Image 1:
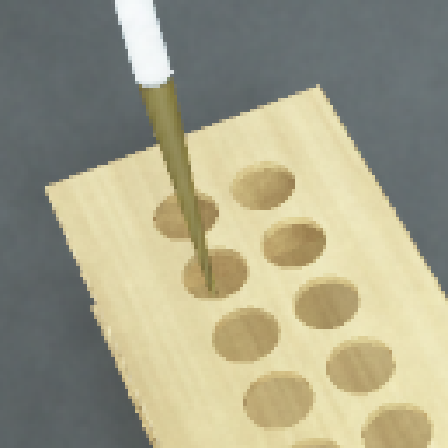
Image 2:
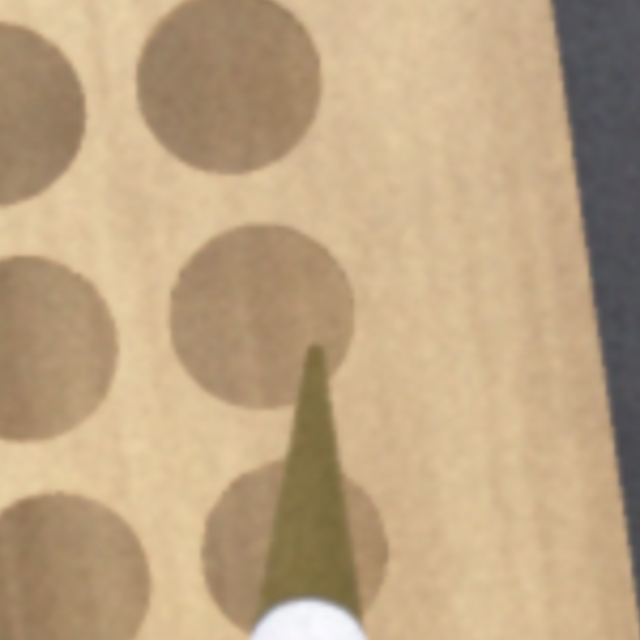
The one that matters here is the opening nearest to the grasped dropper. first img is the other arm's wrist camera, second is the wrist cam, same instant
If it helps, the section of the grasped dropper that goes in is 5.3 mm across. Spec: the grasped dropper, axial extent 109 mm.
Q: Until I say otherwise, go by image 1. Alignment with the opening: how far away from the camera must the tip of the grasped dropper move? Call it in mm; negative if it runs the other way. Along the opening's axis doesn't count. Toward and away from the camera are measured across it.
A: -3.1

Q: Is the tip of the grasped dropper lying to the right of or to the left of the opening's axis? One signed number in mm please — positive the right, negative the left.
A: -3.2

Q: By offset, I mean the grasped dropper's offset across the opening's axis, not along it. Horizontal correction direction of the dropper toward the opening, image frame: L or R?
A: R

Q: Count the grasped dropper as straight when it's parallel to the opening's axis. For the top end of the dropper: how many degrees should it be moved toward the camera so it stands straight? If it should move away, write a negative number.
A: +29°

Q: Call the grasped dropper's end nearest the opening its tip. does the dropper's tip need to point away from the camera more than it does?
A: yes
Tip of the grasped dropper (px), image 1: (213, 294)
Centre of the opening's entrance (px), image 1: (246, 334)
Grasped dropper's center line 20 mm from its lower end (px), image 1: (182, 179)
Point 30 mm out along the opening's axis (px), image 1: (214, 217)
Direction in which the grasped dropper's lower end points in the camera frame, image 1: [0.15, 0.88, 0.45]
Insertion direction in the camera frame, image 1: [0.01, 0.58, 0.81]
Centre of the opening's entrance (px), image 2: (261, 316)
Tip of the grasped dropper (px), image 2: (315, 352)
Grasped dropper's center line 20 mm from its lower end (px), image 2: (311, 499)
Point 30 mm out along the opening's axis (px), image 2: (253, 236)
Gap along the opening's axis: 8.4 mm
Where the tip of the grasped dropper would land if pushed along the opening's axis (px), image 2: (314, 369)
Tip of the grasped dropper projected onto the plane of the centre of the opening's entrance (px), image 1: (222, 325)

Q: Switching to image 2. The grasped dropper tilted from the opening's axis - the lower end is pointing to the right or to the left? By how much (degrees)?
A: 1° right
